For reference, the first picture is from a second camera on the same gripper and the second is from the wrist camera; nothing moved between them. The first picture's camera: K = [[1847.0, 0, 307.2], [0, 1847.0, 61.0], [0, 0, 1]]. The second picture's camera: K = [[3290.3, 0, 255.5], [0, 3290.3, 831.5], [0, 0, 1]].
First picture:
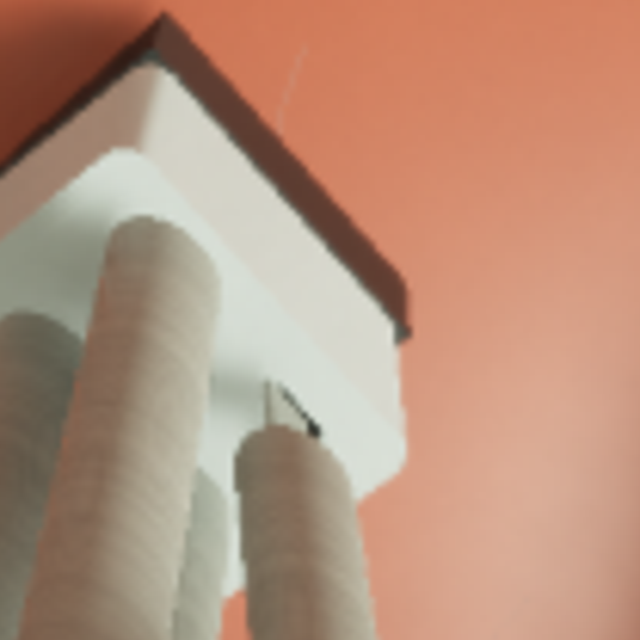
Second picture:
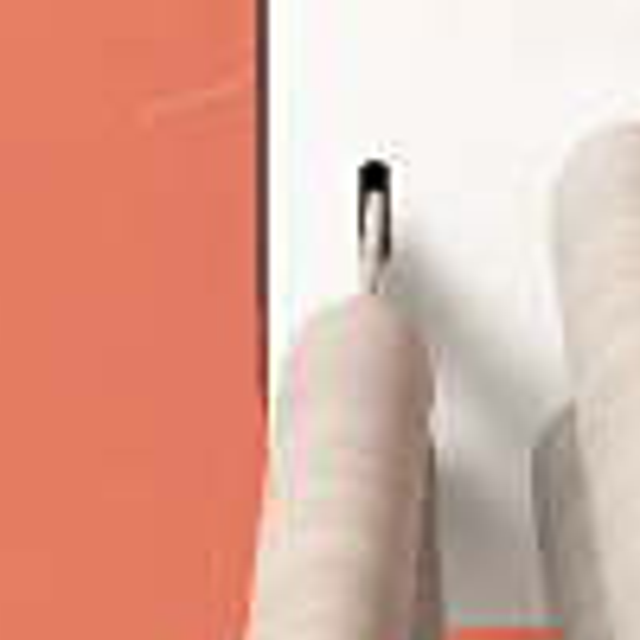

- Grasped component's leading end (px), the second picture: (373, 238)
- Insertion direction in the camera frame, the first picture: [0.00, -0.29, 0.96]
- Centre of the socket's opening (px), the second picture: (374, 214)
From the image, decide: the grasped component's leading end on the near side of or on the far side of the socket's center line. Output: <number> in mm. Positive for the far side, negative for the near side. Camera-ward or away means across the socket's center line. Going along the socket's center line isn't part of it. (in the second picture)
1.5
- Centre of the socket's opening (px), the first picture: (294, 413)
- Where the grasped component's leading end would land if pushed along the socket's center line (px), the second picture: (373, 236)
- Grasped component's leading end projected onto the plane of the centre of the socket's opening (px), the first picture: (284, 402)
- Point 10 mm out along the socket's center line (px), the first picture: (293, 465)
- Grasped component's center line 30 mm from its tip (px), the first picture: (303, 558)
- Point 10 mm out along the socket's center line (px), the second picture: (378, 300)
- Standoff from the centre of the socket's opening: 0.2 mm
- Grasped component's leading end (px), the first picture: (284, 403)
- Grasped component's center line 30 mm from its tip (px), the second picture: (341, 520)
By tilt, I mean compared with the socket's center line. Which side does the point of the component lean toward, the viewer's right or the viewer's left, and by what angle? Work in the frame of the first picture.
The viewer's left, 4°
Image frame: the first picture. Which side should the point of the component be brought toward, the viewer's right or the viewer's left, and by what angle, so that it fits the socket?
The viewer's right, 4°
